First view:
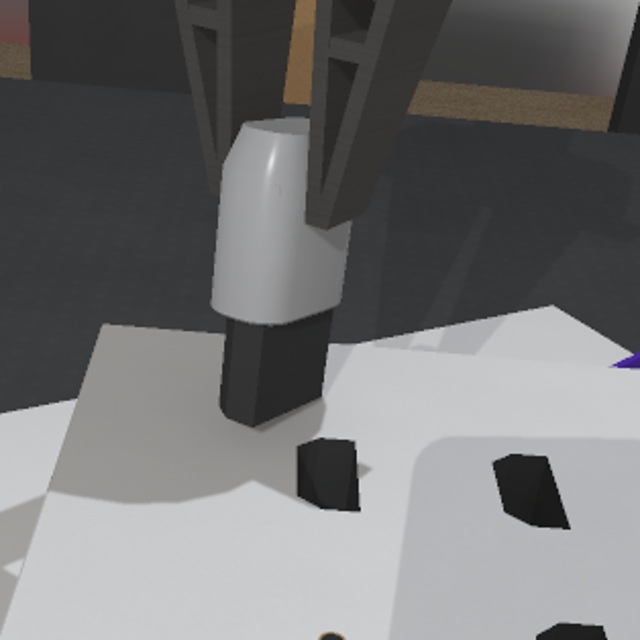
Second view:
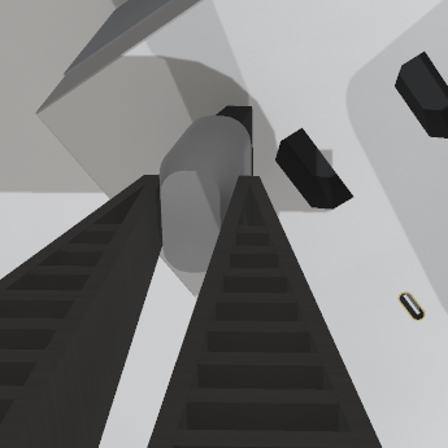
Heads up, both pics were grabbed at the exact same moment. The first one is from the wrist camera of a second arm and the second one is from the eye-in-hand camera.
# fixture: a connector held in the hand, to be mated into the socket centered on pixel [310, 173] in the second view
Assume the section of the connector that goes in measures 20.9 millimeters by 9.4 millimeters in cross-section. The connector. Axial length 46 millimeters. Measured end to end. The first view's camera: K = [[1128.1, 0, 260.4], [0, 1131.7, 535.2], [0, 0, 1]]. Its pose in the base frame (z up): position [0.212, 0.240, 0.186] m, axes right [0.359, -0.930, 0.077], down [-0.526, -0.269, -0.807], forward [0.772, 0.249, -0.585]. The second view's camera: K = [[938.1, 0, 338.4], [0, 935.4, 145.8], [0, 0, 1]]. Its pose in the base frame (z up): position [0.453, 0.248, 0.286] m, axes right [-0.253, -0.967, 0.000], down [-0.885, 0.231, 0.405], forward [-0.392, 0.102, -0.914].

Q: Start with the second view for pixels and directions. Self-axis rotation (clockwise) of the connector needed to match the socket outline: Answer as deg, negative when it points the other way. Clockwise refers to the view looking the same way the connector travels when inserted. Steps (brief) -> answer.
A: Across its tip, its midline runs from [212, 149] to [253, 150]
Matched to the socket, that would run from [215, 160] to [249, 139]
So it's rolled about 34° clockwise
=> -34

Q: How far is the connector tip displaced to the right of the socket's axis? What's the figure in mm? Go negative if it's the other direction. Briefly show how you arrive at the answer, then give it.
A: Tip at [232, 149], socket at [310, 173]
Gap along the axis ≈ 2.6 mm
Pushed straight in, it lands at [233, 145]
Its miss has a component of 80.6 px left
Scale that way ≈ 4.32 px/mm
Offset = 80.6 / 4.32 = 18.7 mm
=> -18.7

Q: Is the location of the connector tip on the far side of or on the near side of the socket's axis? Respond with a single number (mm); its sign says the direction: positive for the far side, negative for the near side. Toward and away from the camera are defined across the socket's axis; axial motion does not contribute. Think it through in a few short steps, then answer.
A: The second view: tip at [232, 149], socket at [310, 173]
The first view: tip at [265, 404], socket at [327, 472]
Let g be the gap along the axis, d the offset away from the second view's camera, and s the offset to the right in the second view
s ≈ -18.7 mm
In the second view it looks -4.3 mm out along the axis: 0.43 g + 0.9 d + 0.09 s = -4.3
In the first view it looks 10.2 mm out along the axis: 0.85 g - 0.42 d - 0.33 s = 10.2
Solving: g = 2.7 mm, d = -4.2 mm
=> -4.2

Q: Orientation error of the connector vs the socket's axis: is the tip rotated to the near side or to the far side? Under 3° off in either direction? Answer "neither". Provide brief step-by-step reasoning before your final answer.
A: Tip at [232, 149]
30 mm back along its center line: [207, 193]
If it were straight, that would be at [216, 211]
The difference has a component of 15.5 px to the near side
At about 4.45 px/mm, that's 15.5 / 4.45 = 3.5 mm
Its tail end leans asin(3.5 / 30) = 7° that way, so its tip points to the far side
=> Far side
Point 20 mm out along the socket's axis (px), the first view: [341, 361]
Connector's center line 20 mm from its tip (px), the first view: [278, 290]
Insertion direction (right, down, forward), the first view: [-0.08, 0.81, 0.59]
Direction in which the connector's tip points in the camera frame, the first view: [-0.10, 0.88, 0.47]
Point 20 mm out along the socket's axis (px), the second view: [308, 213]
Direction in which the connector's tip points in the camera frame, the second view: [0.06, -0.28, 0.96]
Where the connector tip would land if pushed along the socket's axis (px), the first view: [264, 417]
